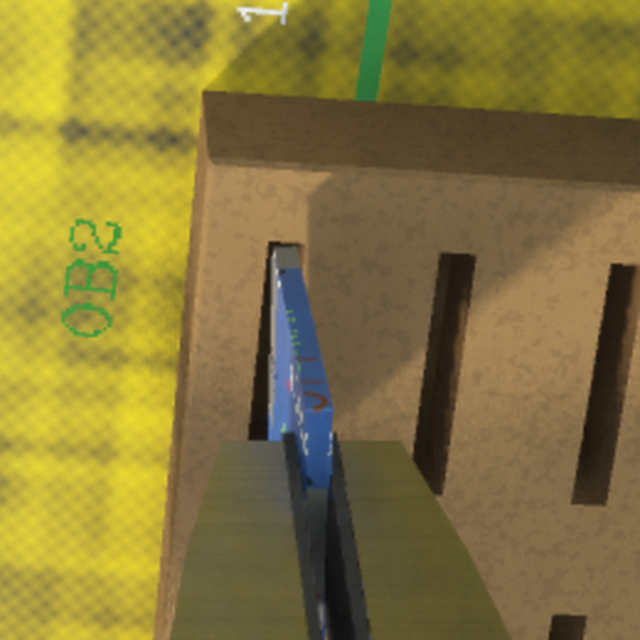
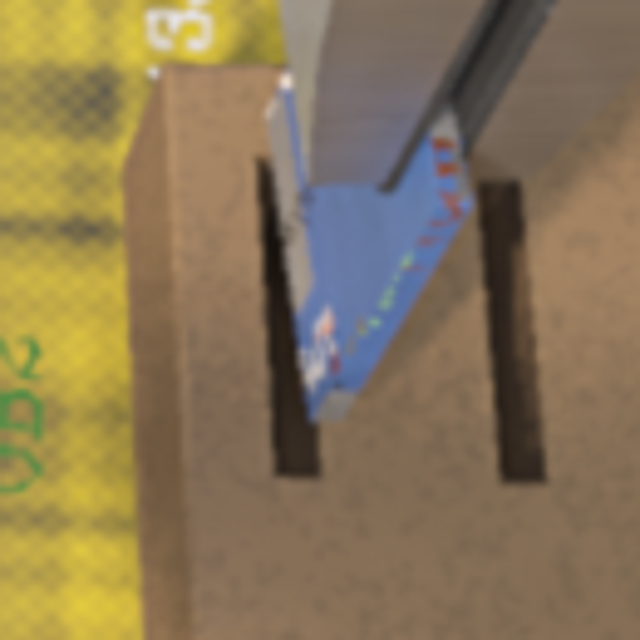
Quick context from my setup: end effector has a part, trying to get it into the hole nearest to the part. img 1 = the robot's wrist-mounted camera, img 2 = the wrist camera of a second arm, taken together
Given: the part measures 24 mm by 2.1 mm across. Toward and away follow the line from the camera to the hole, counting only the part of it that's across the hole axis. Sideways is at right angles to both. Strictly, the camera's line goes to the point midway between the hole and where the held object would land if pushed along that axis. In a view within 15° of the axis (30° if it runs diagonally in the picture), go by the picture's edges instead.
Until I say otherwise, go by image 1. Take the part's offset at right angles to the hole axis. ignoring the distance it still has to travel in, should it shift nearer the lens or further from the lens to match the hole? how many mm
further from the lens, 1.8 mm
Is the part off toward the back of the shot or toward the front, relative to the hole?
Toward the front
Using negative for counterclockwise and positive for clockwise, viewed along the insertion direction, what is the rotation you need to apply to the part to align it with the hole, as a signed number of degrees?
+4°
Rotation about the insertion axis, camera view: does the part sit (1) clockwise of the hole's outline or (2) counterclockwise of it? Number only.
2
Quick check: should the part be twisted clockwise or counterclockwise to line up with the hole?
clockwise
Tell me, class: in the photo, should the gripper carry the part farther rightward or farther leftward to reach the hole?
It should carry it farther leftward.
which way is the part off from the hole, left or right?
right
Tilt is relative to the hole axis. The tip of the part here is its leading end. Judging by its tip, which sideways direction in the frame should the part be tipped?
Right
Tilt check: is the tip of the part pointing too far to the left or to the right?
left
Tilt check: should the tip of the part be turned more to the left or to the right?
right
